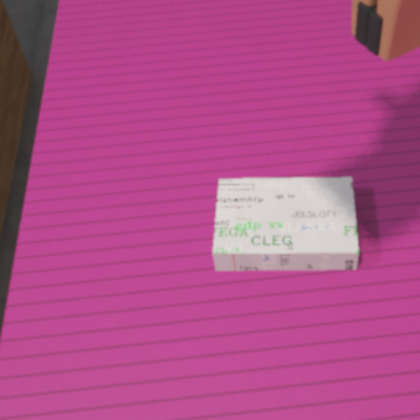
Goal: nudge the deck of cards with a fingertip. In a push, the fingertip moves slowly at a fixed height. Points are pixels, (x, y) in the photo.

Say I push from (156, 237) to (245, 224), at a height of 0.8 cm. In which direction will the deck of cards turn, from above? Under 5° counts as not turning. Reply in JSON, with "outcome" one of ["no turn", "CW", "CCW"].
{"outcome": "no turn"}
